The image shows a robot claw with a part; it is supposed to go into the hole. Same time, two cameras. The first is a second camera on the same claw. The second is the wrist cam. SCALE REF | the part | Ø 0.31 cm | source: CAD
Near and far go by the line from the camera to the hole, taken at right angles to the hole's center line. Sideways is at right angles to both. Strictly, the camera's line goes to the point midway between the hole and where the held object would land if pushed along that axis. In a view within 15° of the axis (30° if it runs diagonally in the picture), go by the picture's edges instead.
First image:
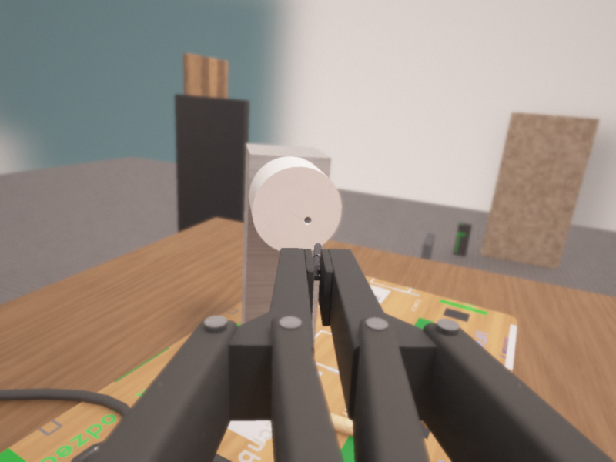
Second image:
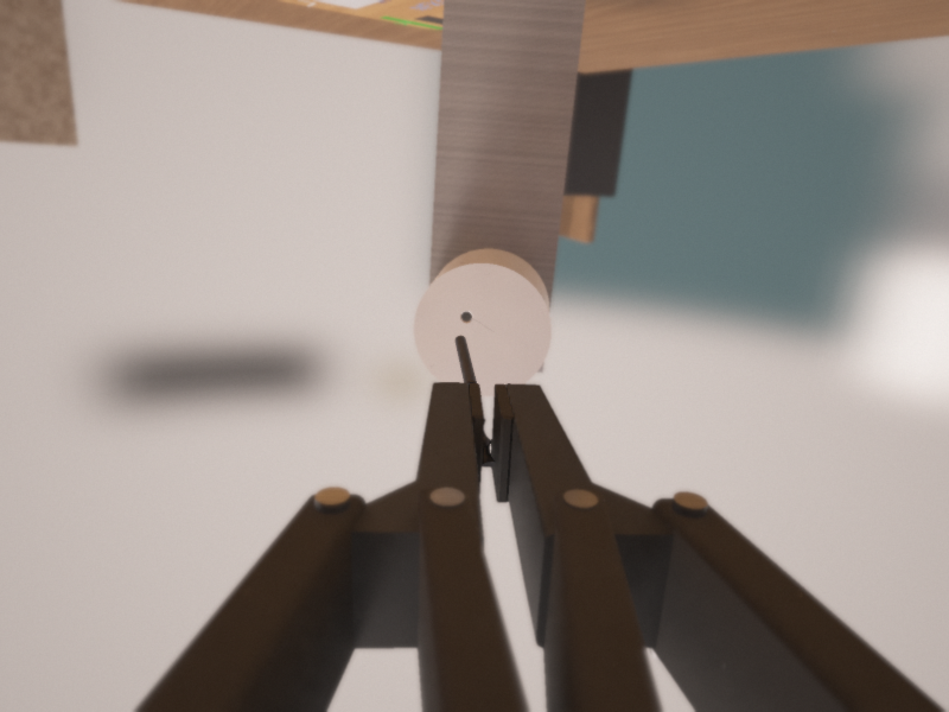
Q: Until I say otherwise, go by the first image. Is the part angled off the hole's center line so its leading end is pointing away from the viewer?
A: Yes
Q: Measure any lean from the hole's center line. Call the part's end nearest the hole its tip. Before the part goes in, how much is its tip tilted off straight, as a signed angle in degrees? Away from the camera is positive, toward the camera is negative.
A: +15.5°
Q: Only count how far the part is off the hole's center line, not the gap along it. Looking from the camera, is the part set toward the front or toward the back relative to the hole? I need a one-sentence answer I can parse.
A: It is set toward the back.
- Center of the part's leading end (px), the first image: (317,246)
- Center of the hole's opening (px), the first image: (307,220)
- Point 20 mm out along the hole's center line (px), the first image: (315,233)
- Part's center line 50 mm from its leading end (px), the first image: (316,274)
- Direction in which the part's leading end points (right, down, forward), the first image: [0.03, -0.14, 0.99]
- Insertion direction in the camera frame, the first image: [-0.18, -0.32, 0.93]
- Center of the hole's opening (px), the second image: (466,316)
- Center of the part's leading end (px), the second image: (460,339)
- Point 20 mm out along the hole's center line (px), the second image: (459,333)
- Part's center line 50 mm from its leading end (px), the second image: (485,448)
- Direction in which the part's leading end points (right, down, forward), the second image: [-0.13, -0.48, 0.87]
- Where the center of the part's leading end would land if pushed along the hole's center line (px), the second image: (471,311)
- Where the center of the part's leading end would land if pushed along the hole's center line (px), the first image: (304,224)
